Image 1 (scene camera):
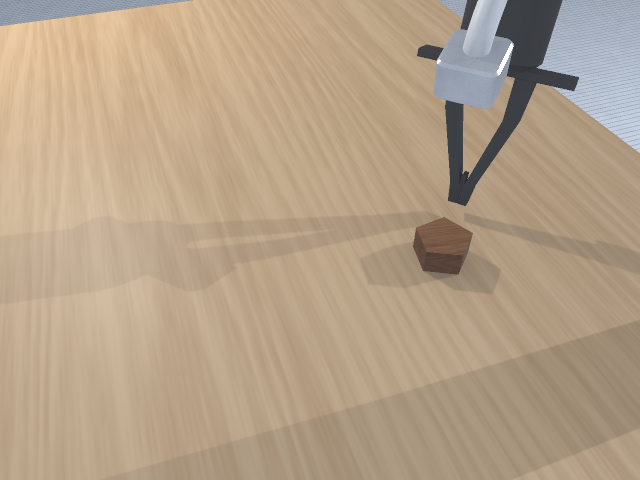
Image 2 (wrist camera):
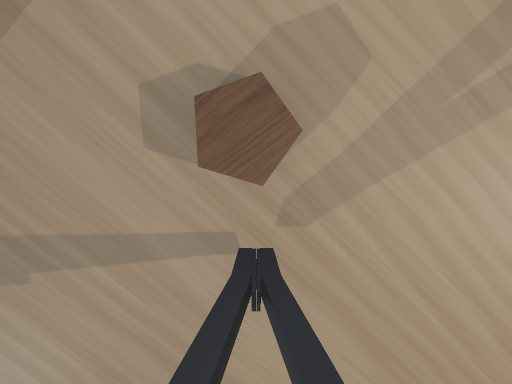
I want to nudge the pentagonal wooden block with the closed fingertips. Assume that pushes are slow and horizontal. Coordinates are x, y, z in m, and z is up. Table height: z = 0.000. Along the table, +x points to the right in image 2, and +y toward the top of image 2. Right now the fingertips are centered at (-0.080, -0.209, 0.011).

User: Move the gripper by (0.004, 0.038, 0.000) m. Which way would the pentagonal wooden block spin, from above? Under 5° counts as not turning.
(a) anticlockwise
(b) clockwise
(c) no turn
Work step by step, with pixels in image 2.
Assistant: The push goes from (256, 257) to (265, 163).
In image 2, it goes mostly up.
The center of mass is at (244, 131).
The push's line passes right of the center of mass.
Pushing up, right of the center of mass, turns it counterclockwise.
Answer: a

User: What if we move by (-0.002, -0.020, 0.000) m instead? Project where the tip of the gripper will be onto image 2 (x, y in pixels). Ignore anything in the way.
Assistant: (252, 303)

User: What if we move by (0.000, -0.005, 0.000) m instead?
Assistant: (256, 268)
